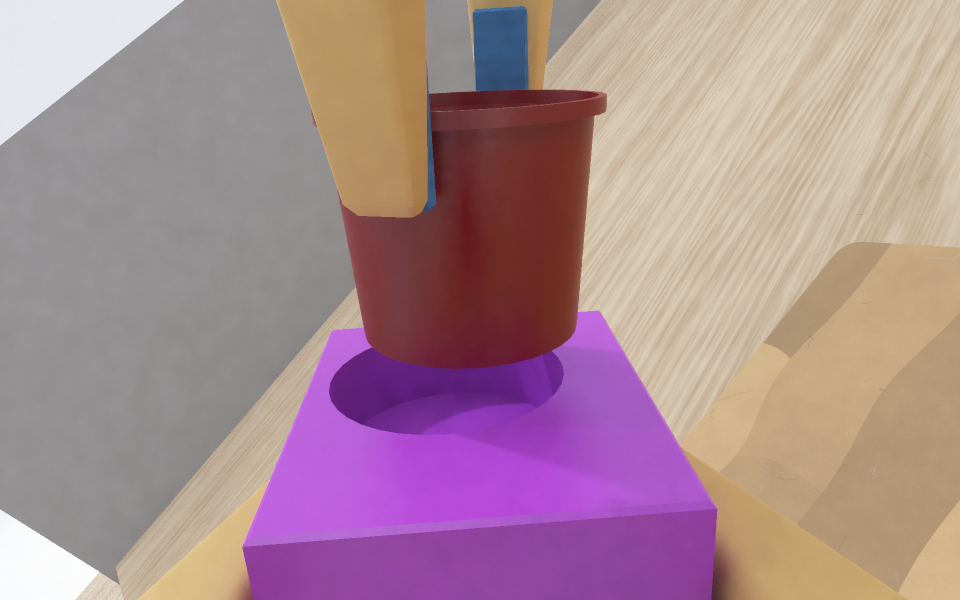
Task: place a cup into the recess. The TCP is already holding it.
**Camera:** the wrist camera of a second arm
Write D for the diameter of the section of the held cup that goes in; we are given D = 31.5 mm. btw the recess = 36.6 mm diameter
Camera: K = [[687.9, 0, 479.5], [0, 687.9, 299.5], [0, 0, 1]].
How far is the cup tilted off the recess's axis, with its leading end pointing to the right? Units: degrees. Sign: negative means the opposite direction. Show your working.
Leading end at (470, 323)
30 mm back along its center line: (460, 117)
If it were straight, that would be at (456, 118)
The difference has a component of 3.8 px to the right
At about 7.37 px/mm, that's 3.8 / 7.37 = 0.5 mm
Its back end leans asin(0.5 / 30) = 1° that way, so its leading end points to the left
Final answer: -1

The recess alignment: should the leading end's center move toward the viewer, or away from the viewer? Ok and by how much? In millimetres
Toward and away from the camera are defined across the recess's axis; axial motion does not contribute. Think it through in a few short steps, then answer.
Leading end at (470, 323), recess at (446, 373)
Gap along the axis ≈ 9.0 mm
Pushed straight in, it lands at (474, 376)
Its miss has a component of 5.6 px toward the viewer
Scale that way ≈ 2.82 px/mm
Offset = 5.6 / 2.82 = 2.0 mm
Final answer: 2.0 mm away
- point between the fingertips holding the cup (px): (461, 177)
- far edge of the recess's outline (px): (445, 329)
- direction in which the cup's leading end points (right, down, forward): [0.04, 0.94, 0.34]
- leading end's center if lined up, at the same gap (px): (442, 320)
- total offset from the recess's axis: 4.7 mm
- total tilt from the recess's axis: 1°
